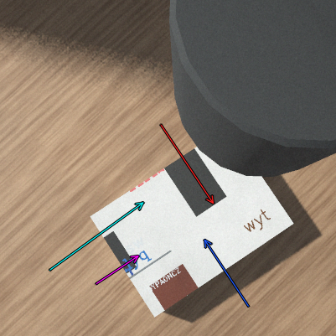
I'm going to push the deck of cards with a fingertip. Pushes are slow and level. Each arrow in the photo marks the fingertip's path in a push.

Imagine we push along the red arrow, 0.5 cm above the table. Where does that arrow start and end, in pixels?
From (160, 124) to (213, 203)

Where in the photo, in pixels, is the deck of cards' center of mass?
(191, 220)

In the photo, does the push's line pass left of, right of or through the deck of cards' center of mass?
Right of it

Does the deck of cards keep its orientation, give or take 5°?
No.
